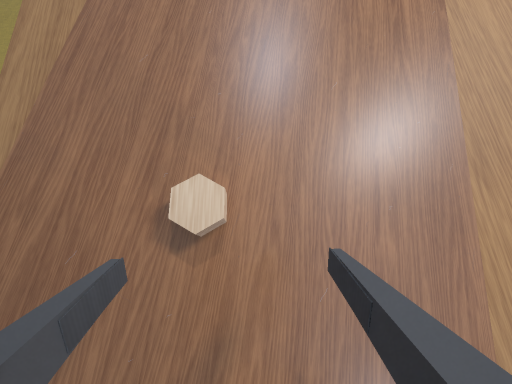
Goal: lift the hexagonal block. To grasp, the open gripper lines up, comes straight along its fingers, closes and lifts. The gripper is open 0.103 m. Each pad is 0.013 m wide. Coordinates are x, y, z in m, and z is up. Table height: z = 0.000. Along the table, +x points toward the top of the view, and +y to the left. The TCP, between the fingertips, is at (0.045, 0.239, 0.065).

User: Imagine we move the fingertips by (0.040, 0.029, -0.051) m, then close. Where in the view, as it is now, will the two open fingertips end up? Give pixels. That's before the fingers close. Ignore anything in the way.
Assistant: (131, 209) and (264, 204)

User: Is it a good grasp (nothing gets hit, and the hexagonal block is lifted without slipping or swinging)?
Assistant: Yes.
